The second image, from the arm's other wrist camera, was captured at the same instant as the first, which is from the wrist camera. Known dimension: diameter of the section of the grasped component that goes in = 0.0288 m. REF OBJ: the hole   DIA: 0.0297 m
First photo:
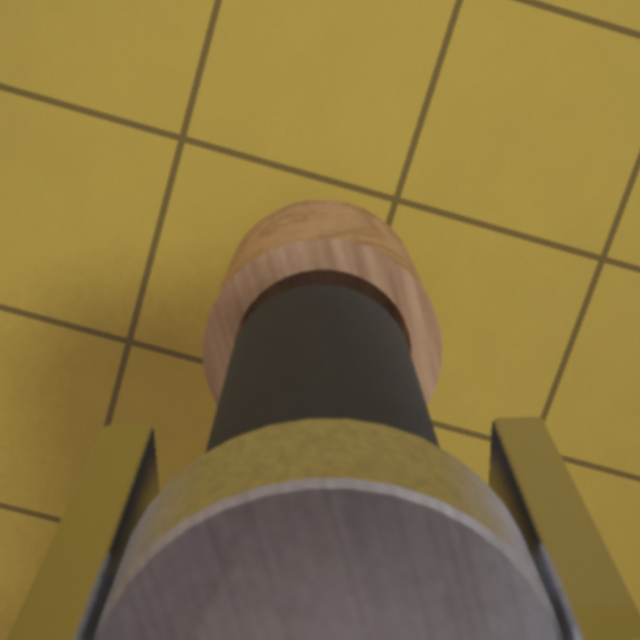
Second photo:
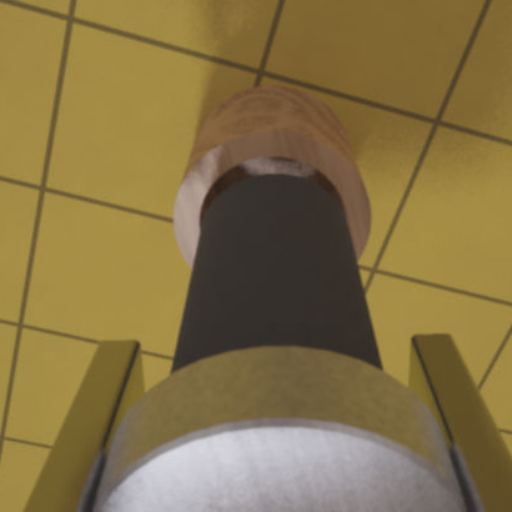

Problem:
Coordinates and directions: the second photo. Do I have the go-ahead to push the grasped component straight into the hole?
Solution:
Yes. It's lined up and straight, so guide it straight in.
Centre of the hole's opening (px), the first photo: (322, 354)
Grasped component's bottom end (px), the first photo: (320, 371)
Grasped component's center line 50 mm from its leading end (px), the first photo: (326, 616)
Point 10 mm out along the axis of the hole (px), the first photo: (323, 382)
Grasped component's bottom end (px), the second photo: (274, 240)
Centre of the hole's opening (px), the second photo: (272, 223)
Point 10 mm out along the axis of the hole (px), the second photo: (273, 251)
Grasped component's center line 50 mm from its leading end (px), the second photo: (278, 483)
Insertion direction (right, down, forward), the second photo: [-0.01, -0.37, 0.93]
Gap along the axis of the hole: 6 mm
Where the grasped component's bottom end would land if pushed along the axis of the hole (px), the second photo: (274, 224)
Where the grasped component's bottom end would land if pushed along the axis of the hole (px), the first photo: (320, 354)
